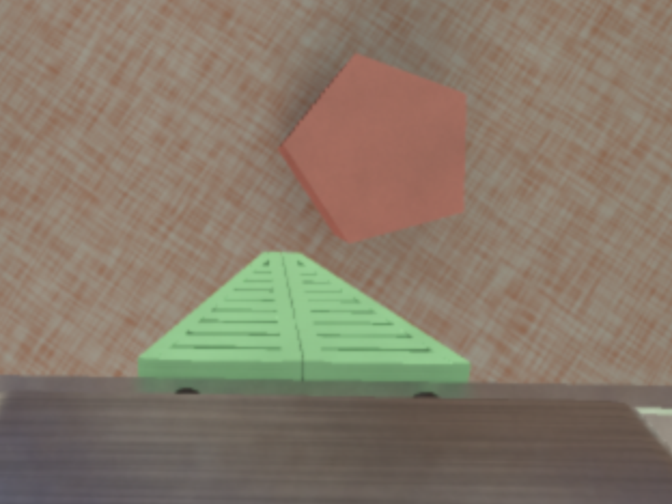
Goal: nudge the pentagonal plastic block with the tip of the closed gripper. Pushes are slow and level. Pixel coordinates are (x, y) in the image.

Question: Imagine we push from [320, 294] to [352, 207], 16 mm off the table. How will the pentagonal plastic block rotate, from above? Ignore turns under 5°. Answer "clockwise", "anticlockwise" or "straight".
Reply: straight
